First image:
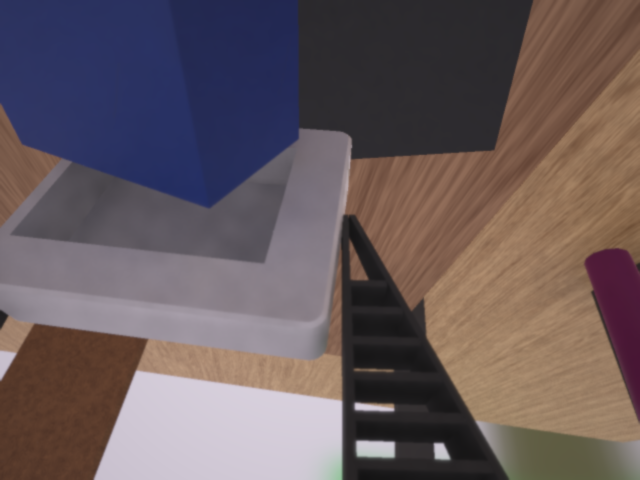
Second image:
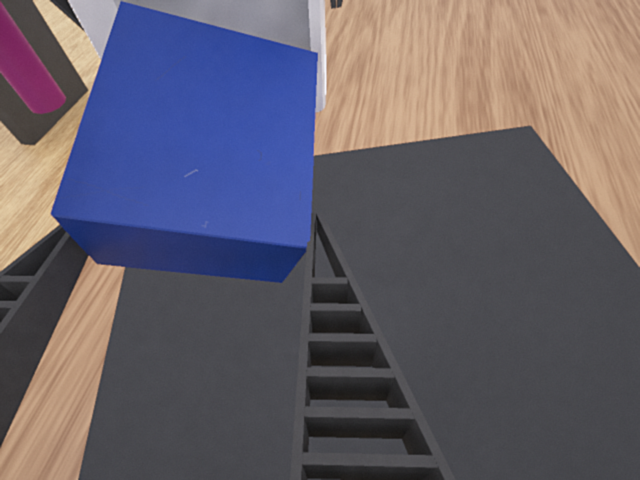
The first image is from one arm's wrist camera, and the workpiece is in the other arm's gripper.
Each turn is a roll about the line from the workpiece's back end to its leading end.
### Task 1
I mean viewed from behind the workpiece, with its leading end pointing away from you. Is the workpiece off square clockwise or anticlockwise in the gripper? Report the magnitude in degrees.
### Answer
clockwise, 18°
